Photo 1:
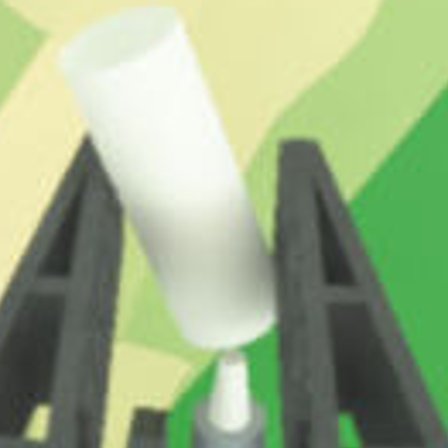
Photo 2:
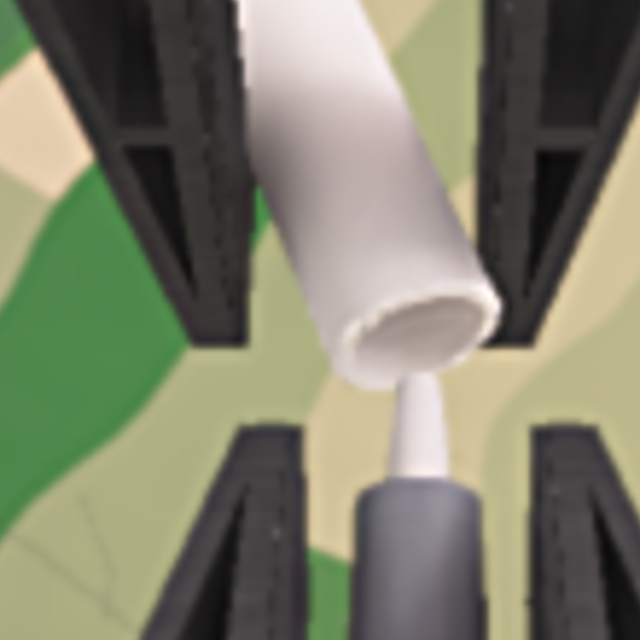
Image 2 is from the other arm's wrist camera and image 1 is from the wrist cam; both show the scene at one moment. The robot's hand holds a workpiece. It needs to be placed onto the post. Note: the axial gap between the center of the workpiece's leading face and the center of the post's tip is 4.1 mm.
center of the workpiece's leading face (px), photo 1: [233, 312]
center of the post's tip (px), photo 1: [231, 357]
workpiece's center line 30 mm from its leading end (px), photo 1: [122, 49]
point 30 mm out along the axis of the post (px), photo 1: [245, 89]
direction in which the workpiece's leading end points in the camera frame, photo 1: [0.31, 0.85, 0.43]
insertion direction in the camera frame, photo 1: [-0.05, 0.89, 0.45]
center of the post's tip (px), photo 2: [417, 383]
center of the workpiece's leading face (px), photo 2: [418, 340]
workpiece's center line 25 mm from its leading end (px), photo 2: [287, 42]
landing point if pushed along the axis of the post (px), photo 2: [418, 398]
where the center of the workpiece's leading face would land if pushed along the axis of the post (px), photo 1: [231, 344]
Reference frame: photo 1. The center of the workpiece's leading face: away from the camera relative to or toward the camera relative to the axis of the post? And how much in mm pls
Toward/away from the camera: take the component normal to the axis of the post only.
away, 2.0 mm
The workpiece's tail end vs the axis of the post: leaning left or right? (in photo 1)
left
